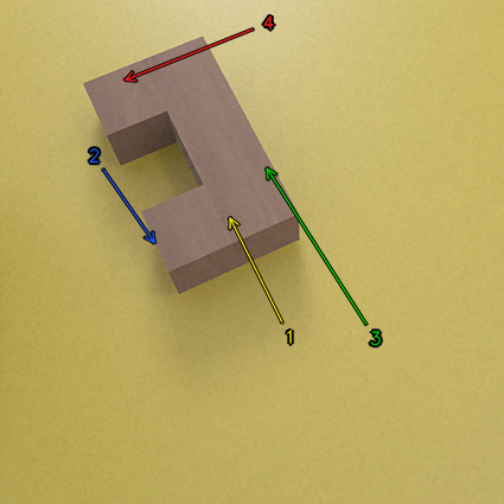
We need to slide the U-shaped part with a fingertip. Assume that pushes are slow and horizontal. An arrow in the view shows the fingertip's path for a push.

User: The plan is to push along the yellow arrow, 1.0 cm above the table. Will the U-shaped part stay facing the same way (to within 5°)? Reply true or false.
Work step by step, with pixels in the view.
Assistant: The push goes from [282, 322] to [230, 218].
In the view, it goes mostly up.
The center of mass is at [198, 158].
The push's line passes through the center of mass.
Pushing up, through the center of mass, slides it with almost no turn.
Answer: true
